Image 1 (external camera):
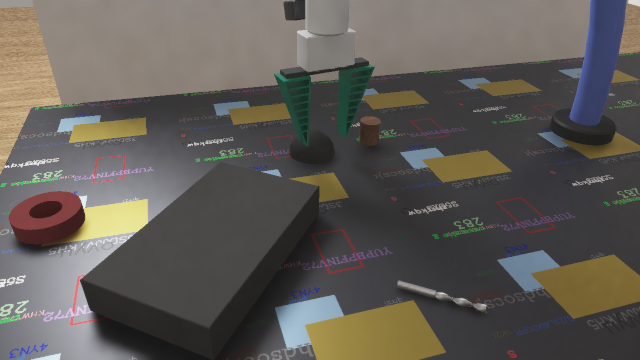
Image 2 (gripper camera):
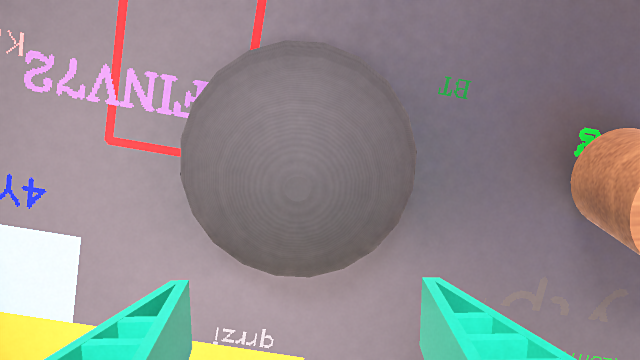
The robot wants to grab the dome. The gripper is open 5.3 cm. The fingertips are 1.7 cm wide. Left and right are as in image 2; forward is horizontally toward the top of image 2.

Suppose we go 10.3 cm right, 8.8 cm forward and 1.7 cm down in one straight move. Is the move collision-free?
No
